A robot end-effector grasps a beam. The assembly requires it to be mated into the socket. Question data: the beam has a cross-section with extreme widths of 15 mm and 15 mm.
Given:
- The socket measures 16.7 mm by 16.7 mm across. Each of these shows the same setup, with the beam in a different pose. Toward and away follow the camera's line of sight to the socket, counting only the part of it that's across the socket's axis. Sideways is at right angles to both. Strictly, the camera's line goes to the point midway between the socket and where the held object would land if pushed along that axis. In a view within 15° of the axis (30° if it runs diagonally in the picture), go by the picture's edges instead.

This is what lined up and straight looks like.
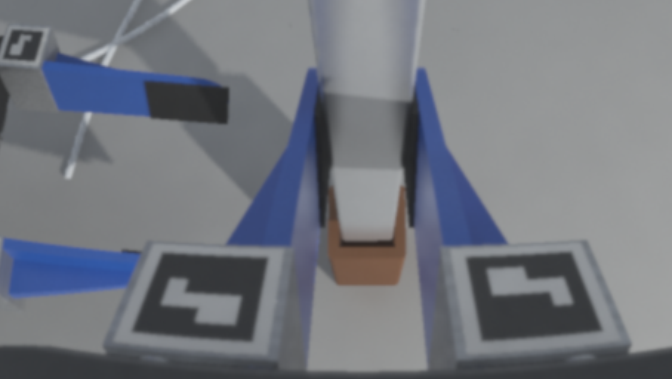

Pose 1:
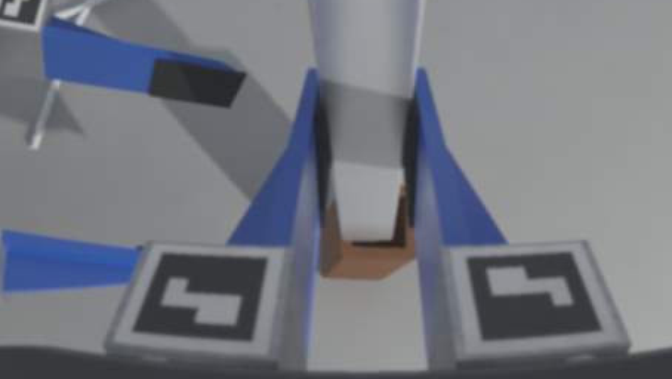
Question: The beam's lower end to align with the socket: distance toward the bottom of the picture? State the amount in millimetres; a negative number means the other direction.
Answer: 0.4
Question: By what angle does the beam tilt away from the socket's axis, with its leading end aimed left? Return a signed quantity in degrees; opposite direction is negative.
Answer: -11
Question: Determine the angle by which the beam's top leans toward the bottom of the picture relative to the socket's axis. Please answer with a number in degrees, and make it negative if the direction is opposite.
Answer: -3
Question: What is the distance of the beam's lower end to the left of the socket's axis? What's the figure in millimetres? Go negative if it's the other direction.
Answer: 4.7
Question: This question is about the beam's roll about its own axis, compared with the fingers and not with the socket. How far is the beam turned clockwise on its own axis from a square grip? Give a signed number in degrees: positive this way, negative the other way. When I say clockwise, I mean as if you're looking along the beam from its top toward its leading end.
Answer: 0
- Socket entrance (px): [379, 220]
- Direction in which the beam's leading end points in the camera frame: [0.00, 0.51, 0.86]
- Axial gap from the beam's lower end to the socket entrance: 3.7 mm

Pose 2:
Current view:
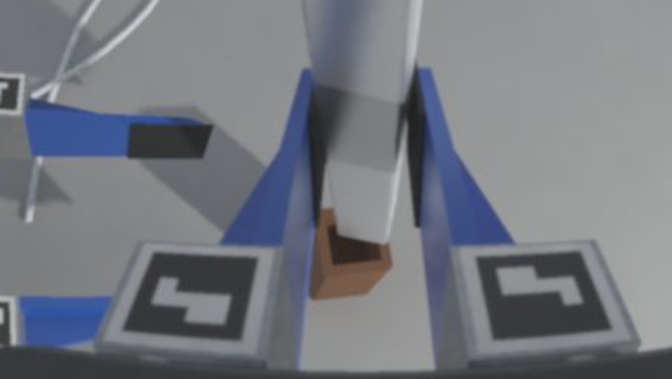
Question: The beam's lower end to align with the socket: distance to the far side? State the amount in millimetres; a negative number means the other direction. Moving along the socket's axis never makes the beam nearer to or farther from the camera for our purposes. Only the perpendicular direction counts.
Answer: -0.1
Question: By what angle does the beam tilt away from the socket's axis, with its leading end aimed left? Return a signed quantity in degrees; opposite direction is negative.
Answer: -8
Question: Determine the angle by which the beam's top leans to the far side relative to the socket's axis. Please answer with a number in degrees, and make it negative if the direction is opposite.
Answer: -6
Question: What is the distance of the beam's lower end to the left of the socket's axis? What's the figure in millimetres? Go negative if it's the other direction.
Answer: -0.1
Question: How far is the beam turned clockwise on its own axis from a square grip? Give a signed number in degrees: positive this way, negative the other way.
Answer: 12
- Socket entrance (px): [353, 239]
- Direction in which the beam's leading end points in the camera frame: [0.00, 0.51, 0.86]
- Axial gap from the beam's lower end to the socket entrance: 24.8 mm
